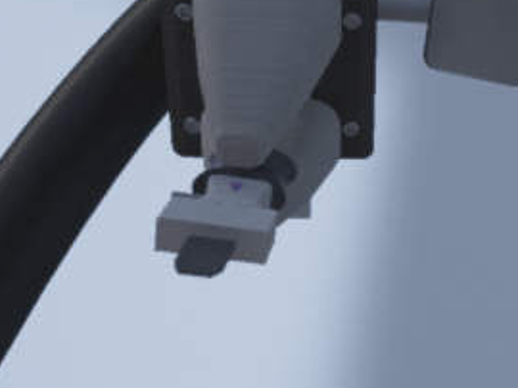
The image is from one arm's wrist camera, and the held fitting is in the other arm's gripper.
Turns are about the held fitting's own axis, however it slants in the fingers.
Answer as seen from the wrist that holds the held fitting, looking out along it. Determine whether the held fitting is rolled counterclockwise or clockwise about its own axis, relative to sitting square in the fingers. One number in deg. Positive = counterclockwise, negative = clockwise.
6.8

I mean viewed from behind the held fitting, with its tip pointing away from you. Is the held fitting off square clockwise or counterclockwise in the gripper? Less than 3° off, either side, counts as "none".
Counterclockwise

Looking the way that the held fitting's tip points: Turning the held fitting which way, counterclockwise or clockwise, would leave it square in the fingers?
Clockwise
